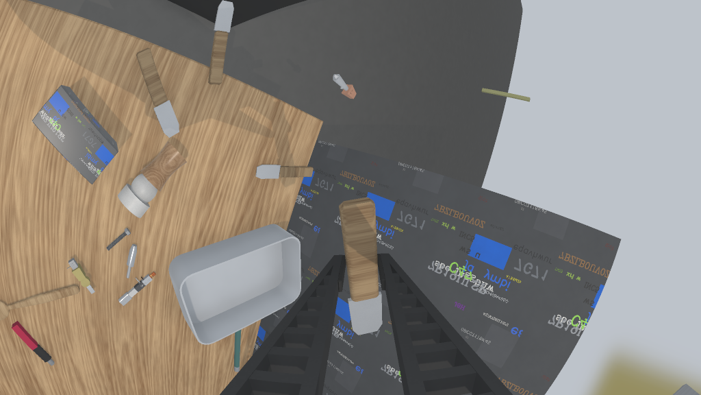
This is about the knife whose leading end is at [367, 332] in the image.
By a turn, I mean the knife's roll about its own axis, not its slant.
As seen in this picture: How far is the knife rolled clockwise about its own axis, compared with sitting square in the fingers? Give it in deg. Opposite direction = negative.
-12
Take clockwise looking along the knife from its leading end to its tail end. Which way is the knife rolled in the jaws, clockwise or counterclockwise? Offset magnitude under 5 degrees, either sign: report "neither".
Clockwise
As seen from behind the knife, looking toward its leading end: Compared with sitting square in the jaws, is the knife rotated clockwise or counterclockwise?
Counterclockwise
